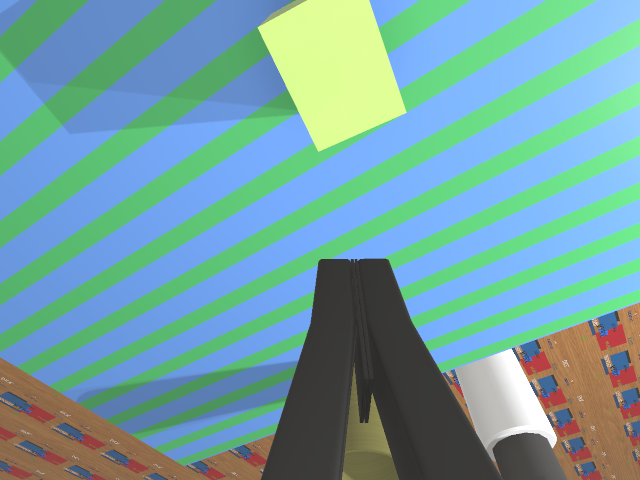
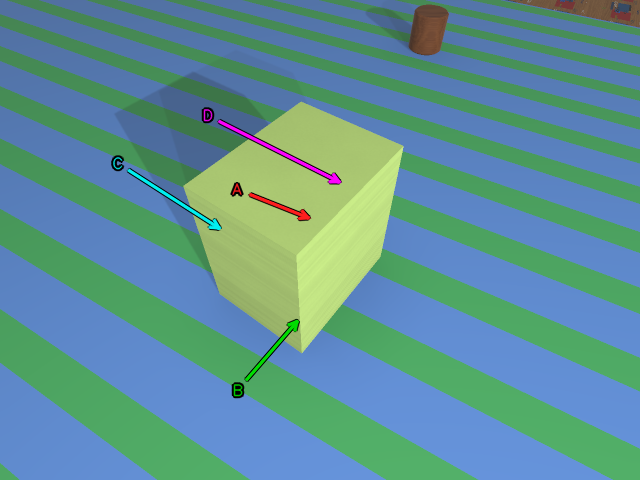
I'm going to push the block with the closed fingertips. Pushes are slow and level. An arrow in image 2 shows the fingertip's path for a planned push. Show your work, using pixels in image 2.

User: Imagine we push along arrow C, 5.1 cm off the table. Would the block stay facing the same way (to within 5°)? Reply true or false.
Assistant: Center of mass: (301, 228)
Path: (129, 170) to (218, 228)
Looking along the push, its line passes 2.9 cm right of the center of mass.
Pushing on the right turns it counterclockwise.
Answer: false
